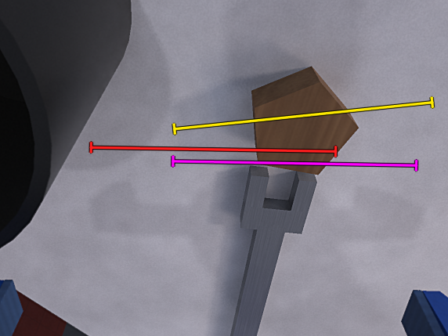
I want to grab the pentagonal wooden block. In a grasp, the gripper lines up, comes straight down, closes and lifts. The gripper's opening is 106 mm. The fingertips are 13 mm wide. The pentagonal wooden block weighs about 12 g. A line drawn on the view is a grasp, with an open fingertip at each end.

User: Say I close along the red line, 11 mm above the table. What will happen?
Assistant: A finger hits the pentagonal wooden block on the way in.
